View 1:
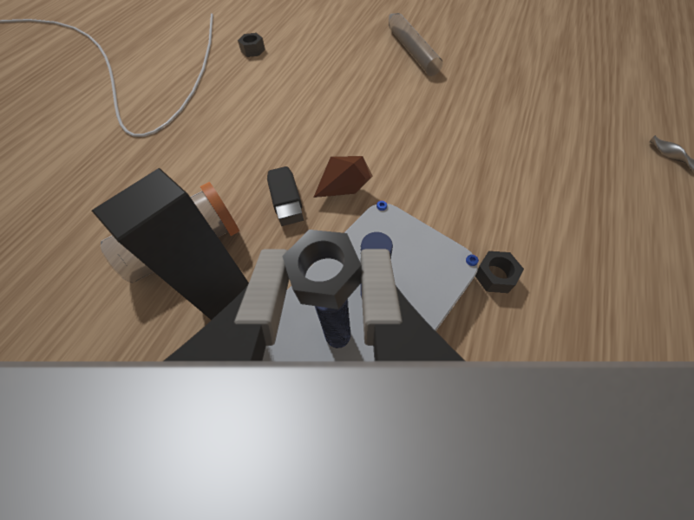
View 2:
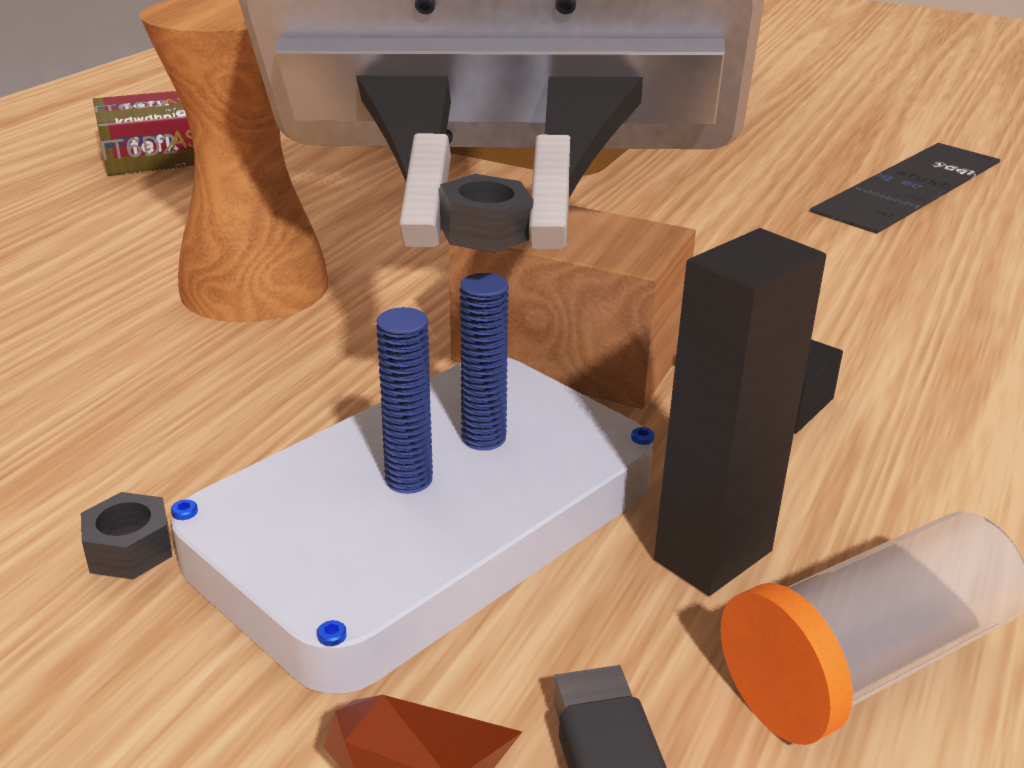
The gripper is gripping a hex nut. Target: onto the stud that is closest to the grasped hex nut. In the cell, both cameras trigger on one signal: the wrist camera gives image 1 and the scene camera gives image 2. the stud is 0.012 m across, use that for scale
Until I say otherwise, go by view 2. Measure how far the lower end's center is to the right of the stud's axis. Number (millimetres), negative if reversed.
0.0
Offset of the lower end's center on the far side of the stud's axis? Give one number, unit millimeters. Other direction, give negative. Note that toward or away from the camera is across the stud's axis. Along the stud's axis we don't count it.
-0.3
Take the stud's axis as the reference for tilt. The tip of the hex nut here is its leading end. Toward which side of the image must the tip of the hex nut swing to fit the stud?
Right
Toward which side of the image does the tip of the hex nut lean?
Left
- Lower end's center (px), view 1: (326, 277)
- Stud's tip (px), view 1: (329, 295)
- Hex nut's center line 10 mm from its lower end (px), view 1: (321, 260)
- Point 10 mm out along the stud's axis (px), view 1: (327, 282)
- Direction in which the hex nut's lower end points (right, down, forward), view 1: [0.09, 0.50, 0.86]
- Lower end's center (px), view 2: (484, 232)
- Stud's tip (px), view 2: (484, 282)
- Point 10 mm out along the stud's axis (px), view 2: (484, 244)
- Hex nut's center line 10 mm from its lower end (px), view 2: (486, 192)
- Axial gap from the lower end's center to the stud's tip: 13.1 mm
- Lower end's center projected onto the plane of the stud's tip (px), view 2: (484, 283)
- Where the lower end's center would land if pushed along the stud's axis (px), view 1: (329, 294)
